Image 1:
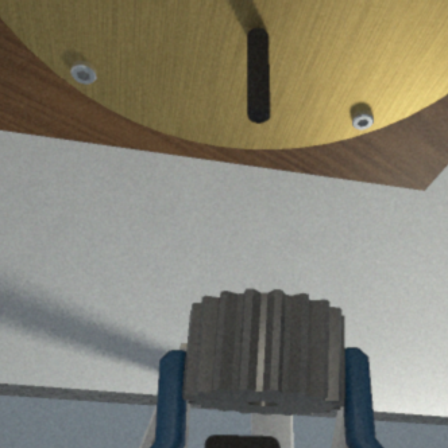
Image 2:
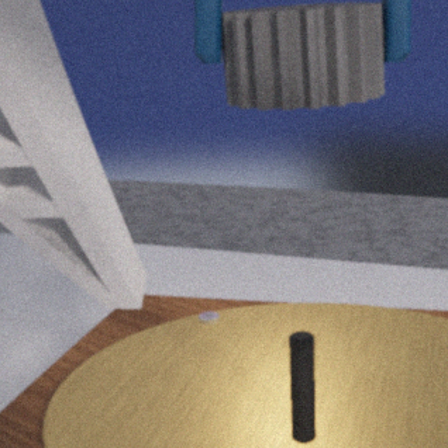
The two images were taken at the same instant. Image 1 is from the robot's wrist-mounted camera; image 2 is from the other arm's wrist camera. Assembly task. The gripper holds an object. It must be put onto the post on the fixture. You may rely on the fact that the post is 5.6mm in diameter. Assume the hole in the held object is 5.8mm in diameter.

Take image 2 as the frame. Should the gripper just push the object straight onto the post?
Not yet. Tilt the object's back end 3° right and 4° to the far side, pivoting on its leading end. Move the object 1.1 mm left. Then slide it straight on.
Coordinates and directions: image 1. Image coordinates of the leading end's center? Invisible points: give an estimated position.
(267, 315)
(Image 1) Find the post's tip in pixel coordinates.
(259, 117)
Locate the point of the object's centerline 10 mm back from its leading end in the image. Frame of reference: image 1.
(264, 363)
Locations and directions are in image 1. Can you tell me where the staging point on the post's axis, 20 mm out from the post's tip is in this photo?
(260, 188)
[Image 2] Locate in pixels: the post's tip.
(301, 334)
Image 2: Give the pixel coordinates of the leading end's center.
(305, 96)
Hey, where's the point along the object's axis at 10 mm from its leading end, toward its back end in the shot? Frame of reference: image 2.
(302, 47)
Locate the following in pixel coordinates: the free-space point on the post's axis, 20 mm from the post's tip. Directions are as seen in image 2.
(300, 245)
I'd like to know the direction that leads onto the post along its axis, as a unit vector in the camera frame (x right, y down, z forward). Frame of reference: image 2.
[-0.02, 0.95, 0.31]
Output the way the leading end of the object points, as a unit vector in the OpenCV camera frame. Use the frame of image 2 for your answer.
[0.04, 0.92, 0.38]
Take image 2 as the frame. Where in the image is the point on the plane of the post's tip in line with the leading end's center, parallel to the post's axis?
(307, 334)
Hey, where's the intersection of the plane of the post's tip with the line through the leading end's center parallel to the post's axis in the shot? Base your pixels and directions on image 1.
(263, 116)
